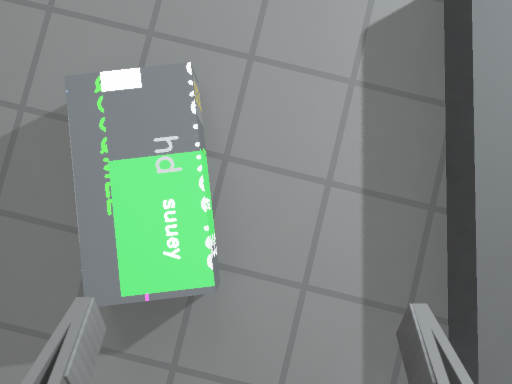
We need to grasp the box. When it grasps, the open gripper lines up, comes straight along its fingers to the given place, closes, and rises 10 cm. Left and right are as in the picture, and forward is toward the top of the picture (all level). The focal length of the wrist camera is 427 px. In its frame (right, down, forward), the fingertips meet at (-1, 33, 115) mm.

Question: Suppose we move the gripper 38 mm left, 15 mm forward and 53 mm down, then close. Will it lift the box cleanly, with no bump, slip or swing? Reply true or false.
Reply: true

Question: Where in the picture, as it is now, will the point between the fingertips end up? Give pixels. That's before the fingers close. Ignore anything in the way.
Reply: (155, 247)

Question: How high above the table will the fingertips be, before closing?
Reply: 11 mm
